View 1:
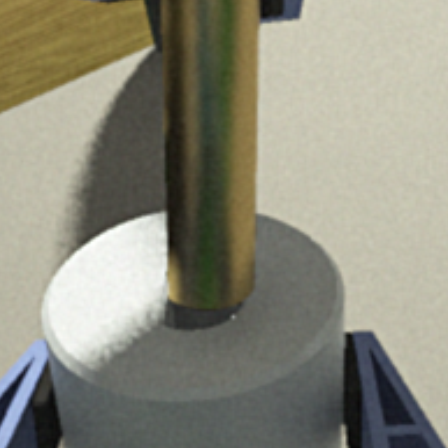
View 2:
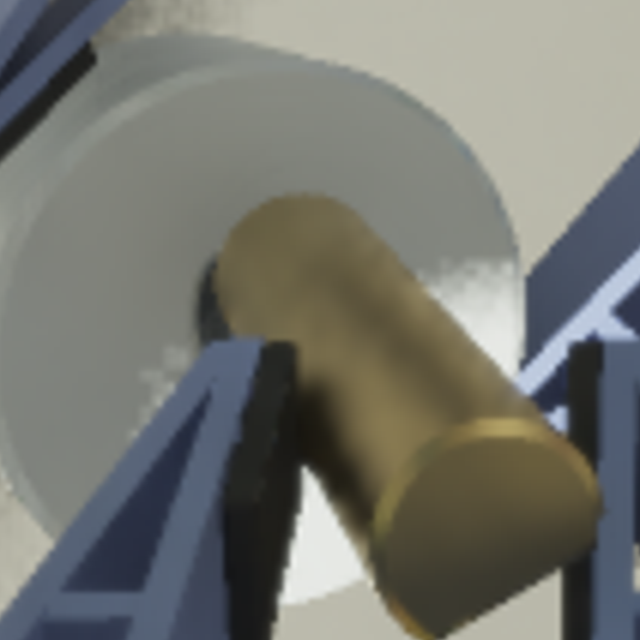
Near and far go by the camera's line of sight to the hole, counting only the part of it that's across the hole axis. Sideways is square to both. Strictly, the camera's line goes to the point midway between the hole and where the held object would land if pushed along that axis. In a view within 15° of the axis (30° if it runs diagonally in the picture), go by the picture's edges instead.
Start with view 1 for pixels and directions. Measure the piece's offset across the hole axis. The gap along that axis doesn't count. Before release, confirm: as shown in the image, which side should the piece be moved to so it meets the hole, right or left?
Left
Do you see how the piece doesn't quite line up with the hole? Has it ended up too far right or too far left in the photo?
It's ended up too far right.
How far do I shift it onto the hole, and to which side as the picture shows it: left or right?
2 mm to the left
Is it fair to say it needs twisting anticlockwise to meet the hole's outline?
Yes
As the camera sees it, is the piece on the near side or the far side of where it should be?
the near side
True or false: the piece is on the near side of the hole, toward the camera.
True
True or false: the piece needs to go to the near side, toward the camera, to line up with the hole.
False
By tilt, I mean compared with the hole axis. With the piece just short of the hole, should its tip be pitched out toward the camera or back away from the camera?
Back away from the camera
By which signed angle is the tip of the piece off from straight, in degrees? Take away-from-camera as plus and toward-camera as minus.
-7°
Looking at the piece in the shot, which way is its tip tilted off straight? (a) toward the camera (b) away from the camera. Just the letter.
a
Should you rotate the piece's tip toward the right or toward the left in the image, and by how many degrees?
Toward the right, 3°
